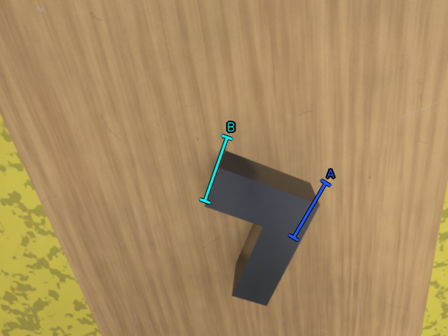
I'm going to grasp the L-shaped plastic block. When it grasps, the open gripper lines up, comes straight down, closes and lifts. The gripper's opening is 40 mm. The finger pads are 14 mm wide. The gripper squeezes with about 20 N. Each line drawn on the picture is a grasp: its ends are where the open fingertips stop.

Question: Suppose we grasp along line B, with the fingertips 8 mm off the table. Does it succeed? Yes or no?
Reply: Yes
